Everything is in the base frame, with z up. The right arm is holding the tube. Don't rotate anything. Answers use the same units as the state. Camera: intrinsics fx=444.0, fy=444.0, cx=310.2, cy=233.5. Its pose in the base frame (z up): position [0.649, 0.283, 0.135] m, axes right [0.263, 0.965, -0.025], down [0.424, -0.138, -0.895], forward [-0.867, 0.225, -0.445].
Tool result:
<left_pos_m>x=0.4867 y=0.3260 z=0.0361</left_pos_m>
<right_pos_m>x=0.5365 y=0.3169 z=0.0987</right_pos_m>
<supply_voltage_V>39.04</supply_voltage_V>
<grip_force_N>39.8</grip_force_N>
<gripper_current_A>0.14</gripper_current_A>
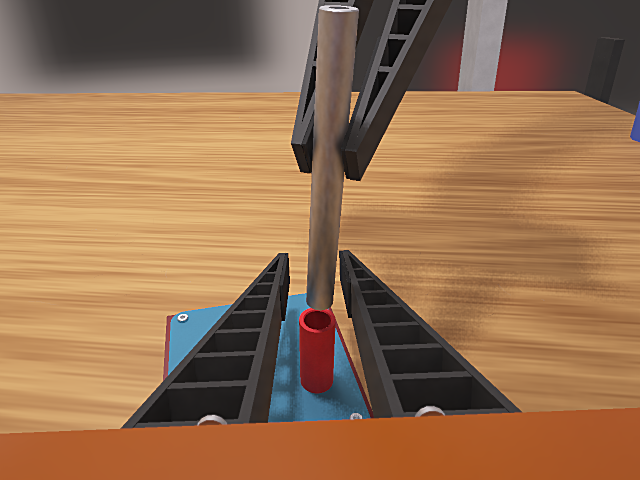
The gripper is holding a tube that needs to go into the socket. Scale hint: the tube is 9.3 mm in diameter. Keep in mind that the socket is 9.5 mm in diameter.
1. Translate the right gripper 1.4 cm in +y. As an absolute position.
x=0.5365 y=0.3309 z=0.0987
